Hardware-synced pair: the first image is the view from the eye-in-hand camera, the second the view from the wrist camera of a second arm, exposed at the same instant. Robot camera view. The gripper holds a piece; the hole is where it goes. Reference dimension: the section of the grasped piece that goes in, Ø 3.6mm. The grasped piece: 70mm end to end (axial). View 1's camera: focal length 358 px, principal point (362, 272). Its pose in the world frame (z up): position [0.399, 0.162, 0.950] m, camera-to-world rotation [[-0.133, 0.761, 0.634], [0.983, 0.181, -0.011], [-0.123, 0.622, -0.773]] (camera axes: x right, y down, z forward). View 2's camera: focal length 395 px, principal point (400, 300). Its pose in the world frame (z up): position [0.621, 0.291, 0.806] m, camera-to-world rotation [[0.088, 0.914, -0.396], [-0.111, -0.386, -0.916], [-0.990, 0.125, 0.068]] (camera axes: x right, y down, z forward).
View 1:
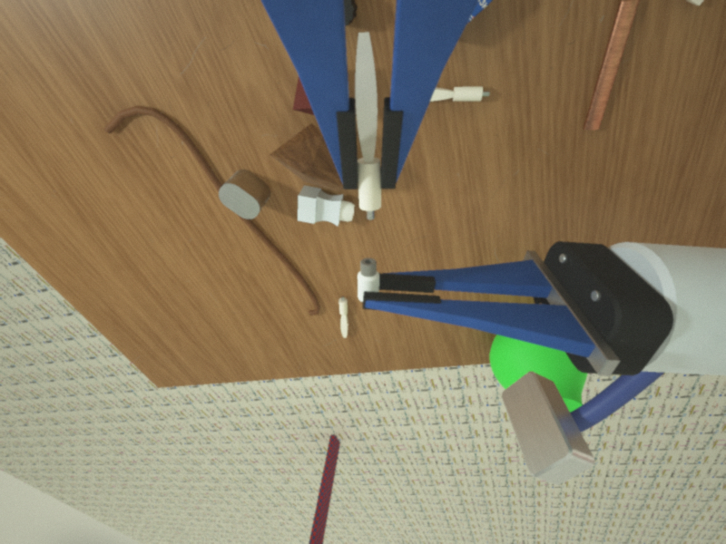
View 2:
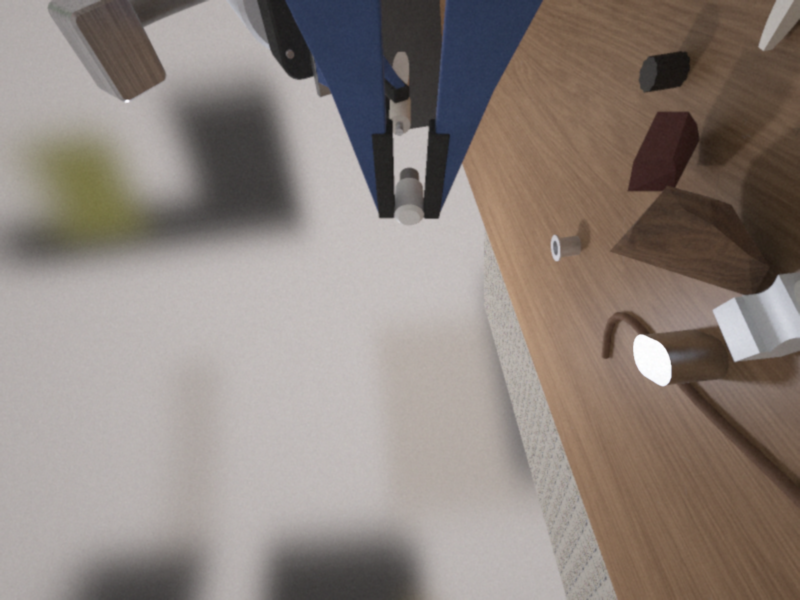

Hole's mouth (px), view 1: (368, 261)
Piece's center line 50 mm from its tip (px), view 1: (366, 96)
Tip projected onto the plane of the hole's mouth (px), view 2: (398, 172)
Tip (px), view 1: (370, 218)
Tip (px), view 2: (399, 132)
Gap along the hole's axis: 26.1 mm
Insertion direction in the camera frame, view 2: [-0.02, 0.85, -0.53]
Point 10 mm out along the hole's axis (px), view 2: (409, 158)
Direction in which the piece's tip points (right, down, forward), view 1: [0.05, 0.83, 0.56]
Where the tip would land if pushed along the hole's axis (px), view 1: (370, 266)
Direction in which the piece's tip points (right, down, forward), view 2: [-0.01, 0.83, -0.56]

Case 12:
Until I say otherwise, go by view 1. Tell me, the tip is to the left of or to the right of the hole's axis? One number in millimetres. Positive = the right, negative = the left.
1.2

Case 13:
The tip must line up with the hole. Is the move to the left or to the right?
Left
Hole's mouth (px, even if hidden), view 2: (409, 174)
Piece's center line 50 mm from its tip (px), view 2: (400, 74)

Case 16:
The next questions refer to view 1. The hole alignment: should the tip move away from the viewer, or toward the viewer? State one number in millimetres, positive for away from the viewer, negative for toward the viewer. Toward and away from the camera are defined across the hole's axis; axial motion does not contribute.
4.5

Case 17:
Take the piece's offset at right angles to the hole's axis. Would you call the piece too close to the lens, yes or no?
Yes

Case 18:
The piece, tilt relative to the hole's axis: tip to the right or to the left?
Right

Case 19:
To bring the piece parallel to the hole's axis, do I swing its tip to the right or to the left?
Left

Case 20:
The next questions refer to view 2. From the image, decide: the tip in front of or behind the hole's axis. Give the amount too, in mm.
In front, 1.1 mm

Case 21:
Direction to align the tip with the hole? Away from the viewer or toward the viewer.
Away

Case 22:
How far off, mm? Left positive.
4.5 mm

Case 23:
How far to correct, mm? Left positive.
-4.5 mm
